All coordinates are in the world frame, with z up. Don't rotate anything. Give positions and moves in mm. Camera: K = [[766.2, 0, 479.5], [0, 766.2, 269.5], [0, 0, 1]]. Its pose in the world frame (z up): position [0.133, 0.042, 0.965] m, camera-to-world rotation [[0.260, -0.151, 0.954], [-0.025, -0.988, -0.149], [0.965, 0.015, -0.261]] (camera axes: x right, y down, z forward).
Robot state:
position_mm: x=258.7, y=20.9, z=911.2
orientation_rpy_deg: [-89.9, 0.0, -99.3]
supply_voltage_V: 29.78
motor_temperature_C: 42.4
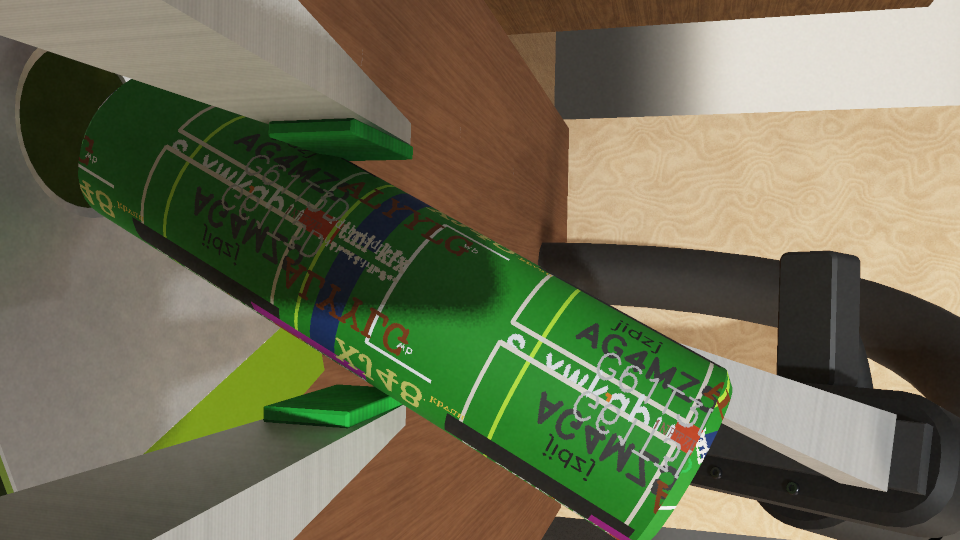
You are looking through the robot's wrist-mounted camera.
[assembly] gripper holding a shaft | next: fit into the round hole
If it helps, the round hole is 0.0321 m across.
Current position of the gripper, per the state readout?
x=258.7, y=20.9, z=911.2
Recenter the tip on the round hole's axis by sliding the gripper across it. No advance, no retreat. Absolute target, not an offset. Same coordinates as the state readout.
x=262.6, y=24.0, z=911.2
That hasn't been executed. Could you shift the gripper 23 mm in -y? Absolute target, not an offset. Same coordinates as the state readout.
x=258.7, y=-2.1, z=911.2
